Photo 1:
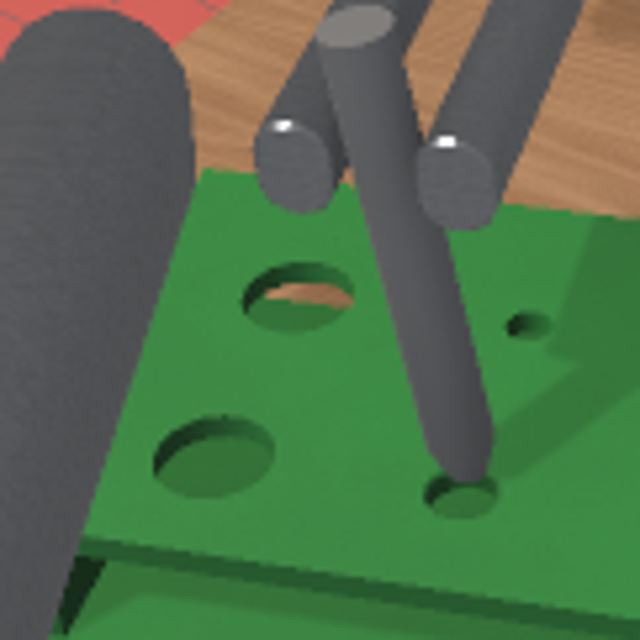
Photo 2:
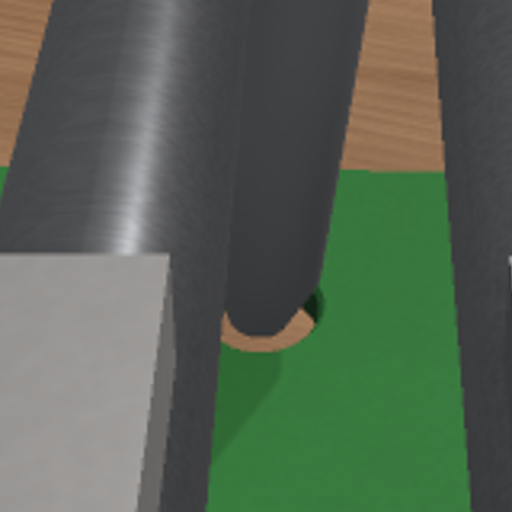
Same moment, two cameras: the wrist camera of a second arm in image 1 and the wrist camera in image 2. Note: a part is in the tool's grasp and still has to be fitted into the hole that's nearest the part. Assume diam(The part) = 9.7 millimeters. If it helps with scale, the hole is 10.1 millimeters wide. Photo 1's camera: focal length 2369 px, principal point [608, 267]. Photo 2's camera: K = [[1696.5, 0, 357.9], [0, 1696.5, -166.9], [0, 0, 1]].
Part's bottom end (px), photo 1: [469, 470]
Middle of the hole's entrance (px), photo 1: [463, 491]
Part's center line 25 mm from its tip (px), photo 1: [432, 330]
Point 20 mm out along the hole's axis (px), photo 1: [453, 383]
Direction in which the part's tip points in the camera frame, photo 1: [0.16, 0.79, 0.59]
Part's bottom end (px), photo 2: [258, 315]
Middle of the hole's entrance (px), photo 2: [262, 305]
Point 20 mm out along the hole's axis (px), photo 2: [257, 126]
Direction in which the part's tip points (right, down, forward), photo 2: [-0.14, 0.86, 0.48]
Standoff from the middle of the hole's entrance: 1.5 mm
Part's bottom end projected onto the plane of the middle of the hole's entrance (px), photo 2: [258, 328]
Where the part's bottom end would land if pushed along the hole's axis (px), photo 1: [469, 478]

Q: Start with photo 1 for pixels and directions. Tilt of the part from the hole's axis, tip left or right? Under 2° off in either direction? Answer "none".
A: Right

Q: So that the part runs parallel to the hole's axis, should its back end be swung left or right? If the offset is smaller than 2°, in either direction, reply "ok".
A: Right

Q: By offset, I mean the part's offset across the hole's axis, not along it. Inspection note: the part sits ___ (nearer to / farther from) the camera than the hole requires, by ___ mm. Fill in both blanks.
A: Farther from, 2.5 mm

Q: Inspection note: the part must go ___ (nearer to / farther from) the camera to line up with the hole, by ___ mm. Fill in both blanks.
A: Nearer to, 2.5 mm

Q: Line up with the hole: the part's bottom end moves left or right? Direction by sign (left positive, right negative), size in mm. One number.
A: 1.1

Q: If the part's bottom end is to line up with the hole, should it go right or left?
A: Left

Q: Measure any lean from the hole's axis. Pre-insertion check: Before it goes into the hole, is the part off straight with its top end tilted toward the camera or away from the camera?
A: Its top end is tilted 2.7° away from the camera.

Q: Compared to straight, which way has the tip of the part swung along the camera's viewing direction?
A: Toward the camera
